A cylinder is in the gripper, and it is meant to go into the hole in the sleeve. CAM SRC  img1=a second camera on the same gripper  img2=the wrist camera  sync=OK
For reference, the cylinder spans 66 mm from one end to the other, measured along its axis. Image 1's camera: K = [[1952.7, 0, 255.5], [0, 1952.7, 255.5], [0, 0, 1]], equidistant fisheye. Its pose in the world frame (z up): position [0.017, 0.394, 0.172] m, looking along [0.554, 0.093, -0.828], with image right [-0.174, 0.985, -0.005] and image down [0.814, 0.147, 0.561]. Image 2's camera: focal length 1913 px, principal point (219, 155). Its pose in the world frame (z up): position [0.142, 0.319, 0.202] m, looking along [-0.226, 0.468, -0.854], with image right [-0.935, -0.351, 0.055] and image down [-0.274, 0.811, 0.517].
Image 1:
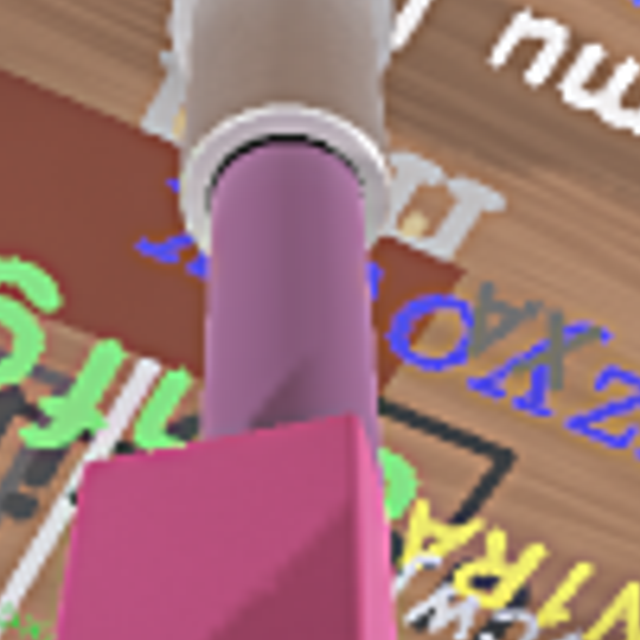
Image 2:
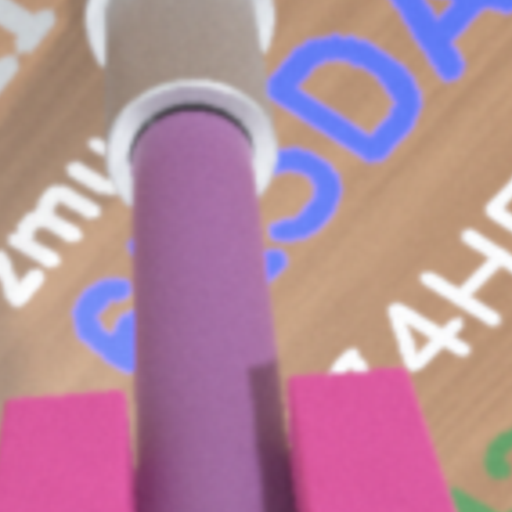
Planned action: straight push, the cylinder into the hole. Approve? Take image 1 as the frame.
Yes. It's lined up and straight, so slide it straight in.
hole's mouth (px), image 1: (285, 200)
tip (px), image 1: (287, 207)
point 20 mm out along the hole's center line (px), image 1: (287, 347)
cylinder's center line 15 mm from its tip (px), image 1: (289, 316)
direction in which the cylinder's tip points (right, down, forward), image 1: [0.01, -0.57, 0.82]
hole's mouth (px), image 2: (191, 157)
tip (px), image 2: (192, 165)
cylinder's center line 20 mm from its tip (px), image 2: (200, 278)
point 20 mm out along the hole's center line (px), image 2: (201, 270)
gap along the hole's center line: 1 mm
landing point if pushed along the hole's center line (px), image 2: (191, 159)
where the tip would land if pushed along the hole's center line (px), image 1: (287, 200)
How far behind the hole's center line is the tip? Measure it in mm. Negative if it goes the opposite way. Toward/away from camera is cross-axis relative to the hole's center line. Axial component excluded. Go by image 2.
0
